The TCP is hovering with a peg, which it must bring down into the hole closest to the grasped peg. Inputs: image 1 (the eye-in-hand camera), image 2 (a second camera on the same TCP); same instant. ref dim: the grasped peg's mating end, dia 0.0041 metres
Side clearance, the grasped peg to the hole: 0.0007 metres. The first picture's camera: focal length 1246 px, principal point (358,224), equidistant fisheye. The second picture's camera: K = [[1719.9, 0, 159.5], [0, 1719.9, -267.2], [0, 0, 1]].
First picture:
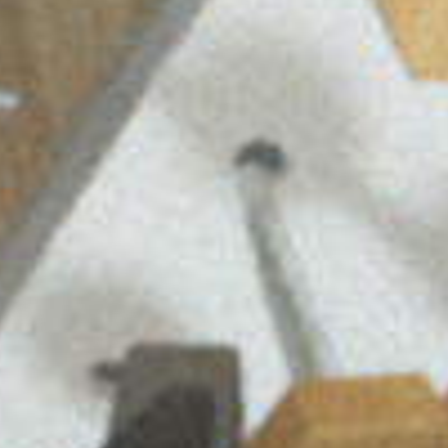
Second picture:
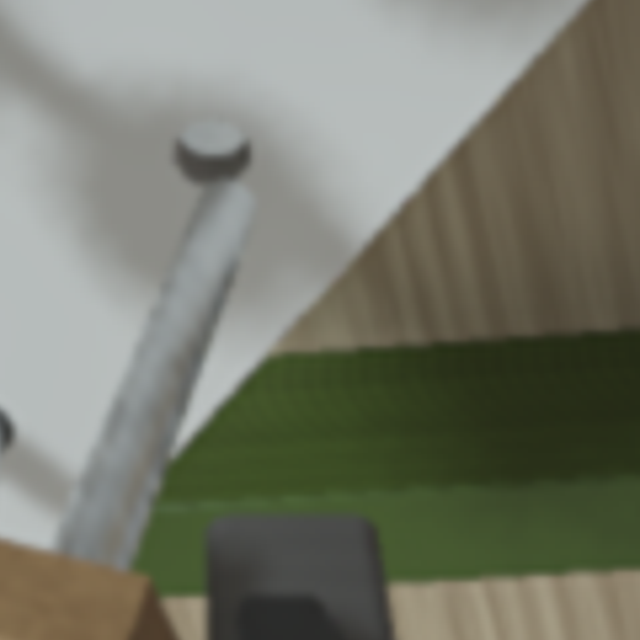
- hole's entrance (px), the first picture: (260,165)
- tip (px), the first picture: (246,180)
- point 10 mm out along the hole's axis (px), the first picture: (257,205)
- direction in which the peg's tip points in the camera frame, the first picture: [-0.24, -0.49, 0.84]
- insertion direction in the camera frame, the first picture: [-0.04, -0.42, 0.91]
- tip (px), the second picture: (228,204)
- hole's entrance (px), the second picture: (212,154)
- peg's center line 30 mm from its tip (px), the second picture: (113,498)
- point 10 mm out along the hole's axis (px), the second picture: (210,242)
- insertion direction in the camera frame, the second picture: [0.04, -0.35, 0.94]
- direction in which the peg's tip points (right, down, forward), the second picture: [0.24, -0.26, 0.94]
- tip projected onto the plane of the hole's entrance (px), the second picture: (228,160)
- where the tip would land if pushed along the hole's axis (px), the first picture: (248,161)
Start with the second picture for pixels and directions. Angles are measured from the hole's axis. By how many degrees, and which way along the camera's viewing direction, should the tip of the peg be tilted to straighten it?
5.0° toward the camera
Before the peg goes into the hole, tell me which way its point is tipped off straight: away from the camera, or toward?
Away
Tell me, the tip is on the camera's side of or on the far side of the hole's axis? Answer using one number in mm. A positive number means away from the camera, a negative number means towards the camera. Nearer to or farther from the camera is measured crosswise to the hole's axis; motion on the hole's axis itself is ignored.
0
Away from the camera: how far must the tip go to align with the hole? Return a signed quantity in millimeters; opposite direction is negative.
0
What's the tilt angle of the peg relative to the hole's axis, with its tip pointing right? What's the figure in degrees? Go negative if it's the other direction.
11.4
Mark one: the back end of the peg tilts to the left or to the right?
left
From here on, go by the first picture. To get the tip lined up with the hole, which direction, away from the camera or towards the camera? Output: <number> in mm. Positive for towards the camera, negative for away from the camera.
0
